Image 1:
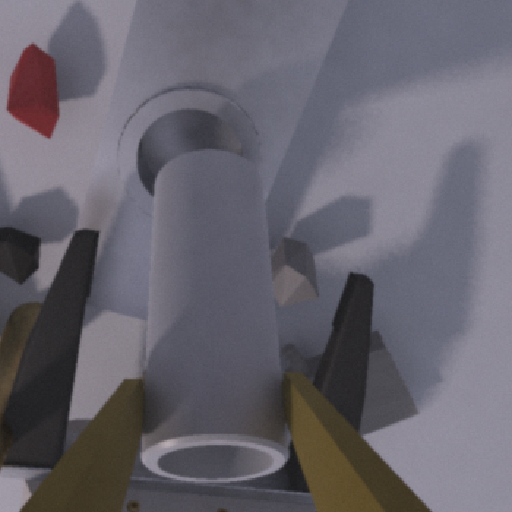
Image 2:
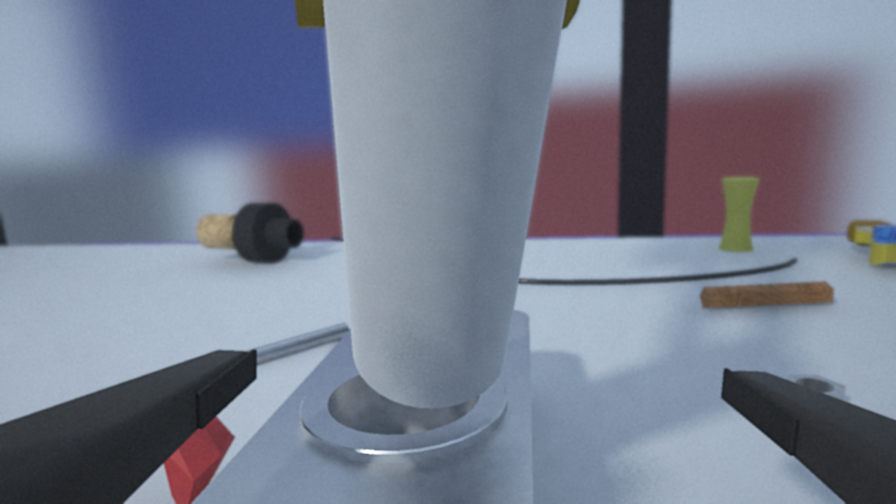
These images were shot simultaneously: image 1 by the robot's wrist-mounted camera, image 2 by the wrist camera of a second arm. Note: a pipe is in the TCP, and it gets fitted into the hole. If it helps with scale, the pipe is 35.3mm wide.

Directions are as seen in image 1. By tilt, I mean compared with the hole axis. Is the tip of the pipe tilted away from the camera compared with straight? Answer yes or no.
no
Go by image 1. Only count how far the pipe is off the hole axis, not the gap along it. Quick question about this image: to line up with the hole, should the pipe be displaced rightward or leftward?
It should be displaced leftward.
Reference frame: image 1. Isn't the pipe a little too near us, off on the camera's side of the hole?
No
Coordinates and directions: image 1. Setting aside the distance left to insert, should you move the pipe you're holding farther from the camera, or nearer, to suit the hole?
Nearer
